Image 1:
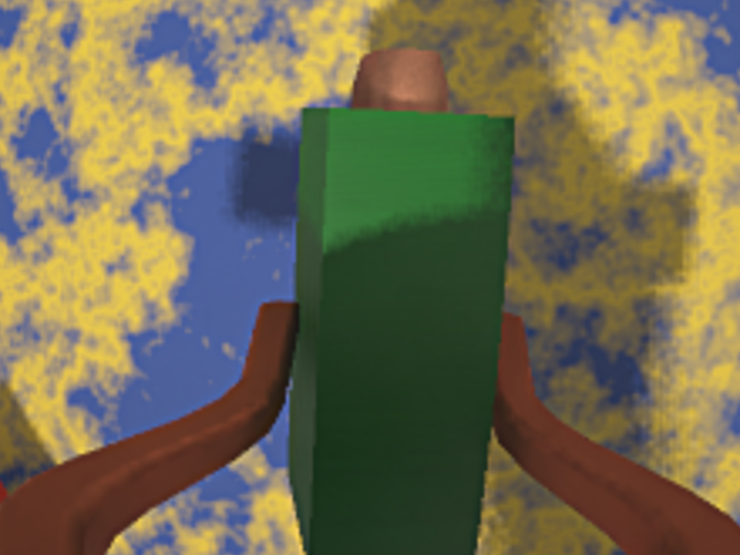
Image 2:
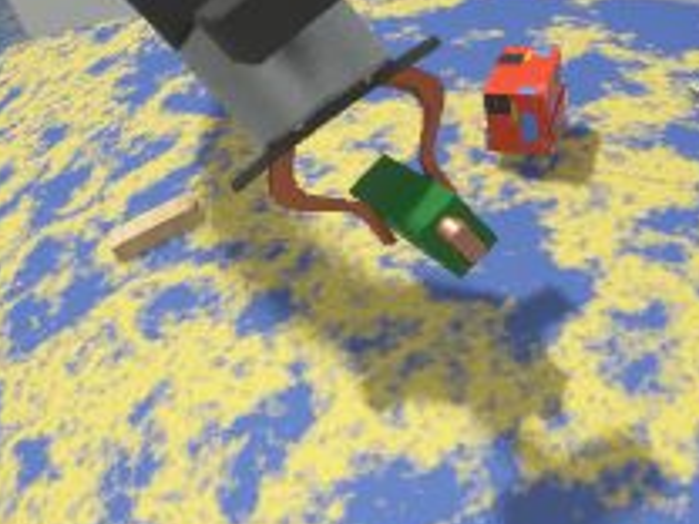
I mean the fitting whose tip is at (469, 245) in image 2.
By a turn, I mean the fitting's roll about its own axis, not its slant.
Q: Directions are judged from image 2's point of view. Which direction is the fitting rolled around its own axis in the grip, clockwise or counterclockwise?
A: Counterclockwise

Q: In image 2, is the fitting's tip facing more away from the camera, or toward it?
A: Toward
